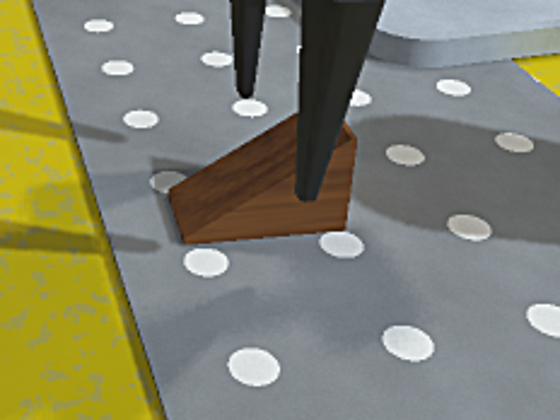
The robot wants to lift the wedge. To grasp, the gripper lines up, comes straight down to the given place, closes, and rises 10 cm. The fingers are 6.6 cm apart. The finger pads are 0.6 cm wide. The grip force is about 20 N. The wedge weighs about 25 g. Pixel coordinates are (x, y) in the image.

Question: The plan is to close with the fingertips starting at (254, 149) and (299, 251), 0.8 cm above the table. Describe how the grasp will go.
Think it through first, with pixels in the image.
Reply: Way in: clear.
The fingers overlap it by 2.0 cm from their tips.
Width at the pads: 3.0 cm
Once gripped, the pads press on it head-on.
Weight: about 25 g
Center of mass: (279, 181), 0.2 cm horizontally from the middle of where it's gripped
The pads can hold that.
Answer: It's held firmly, and lifts cleanly.
